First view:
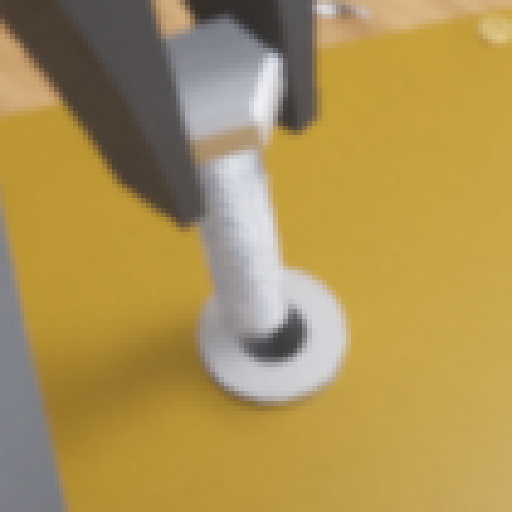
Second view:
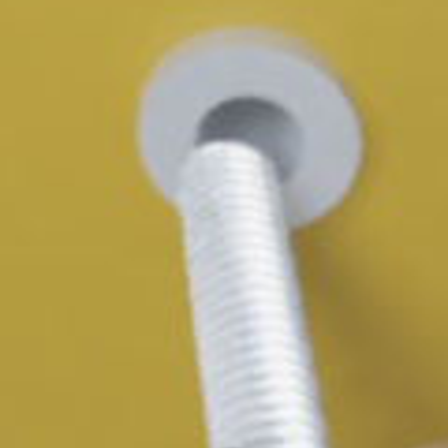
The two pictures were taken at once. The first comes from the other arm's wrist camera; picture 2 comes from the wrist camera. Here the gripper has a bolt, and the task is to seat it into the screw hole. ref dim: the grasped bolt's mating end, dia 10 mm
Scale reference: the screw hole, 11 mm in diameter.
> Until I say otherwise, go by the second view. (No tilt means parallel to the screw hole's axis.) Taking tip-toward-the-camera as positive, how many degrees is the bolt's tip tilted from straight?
4.2 degrees
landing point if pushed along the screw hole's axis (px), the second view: (227, 169)

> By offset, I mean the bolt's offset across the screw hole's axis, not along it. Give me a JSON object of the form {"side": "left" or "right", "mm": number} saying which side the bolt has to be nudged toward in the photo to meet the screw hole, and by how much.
{"side": "right", "mm": 2.4}

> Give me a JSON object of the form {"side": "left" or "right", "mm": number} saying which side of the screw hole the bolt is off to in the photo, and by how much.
{"side": "left", "mm": 2.4}
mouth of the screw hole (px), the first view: (271, 331)
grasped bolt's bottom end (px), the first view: (253, 308)
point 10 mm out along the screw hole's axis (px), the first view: (271, 297)
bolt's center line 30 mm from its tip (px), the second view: (260, 387)
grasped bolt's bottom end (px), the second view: (227, 180)
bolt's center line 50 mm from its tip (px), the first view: (217, 134)

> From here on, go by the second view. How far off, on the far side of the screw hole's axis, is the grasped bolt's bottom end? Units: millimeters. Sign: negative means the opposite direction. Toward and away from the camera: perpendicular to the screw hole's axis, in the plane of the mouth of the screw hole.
3.0

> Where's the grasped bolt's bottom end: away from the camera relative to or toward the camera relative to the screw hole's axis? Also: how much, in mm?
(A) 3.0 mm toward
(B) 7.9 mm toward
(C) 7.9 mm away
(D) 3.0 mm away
D
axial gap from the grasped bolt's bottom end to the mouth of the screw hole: 2.0 mm
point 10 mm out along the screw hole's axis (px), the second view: (253, 200)
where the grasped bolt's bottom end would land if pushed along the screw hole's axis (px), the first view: (253, 315)
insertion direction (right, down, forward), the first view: [0.03, 0.66, 0.75]
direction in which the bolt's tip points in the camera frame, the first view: [0.11, 0.60, 0.79]

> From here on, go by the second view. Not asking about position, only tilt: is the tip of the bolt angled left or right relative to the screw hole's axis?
left
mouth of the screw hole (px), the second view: (251, 144)

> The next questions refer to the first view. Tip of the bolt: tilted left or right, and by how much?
Right by 4.7°
